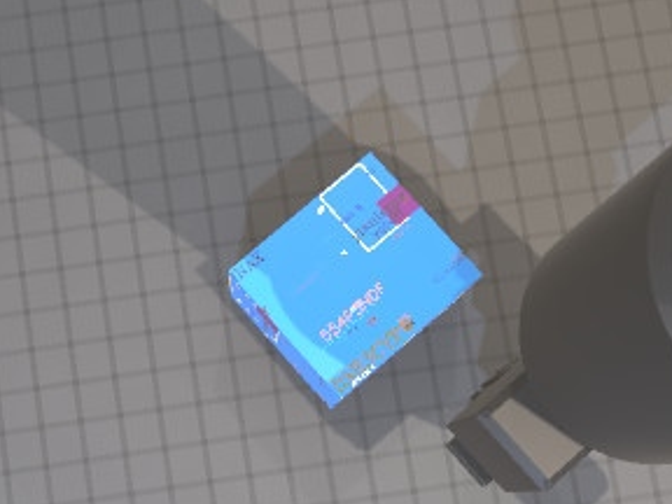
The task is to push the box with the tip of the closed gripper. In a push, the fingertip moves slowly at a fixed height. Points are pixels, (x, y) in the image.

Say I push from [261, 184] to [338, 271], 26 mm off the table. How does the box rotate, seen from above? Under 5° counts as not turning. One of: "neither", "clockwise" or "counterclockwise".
neither
